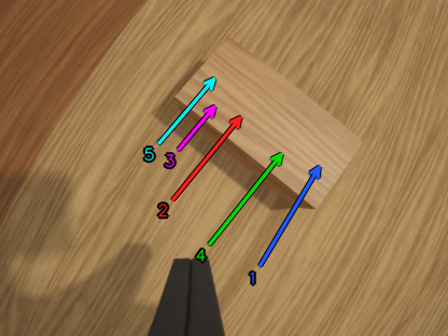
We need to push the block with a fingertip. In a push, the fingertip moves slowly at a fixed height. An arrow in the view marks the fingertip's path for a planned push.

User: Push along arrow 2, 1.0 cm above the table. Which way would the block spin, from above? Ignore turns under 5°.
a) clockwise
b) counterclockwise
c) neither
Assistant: a
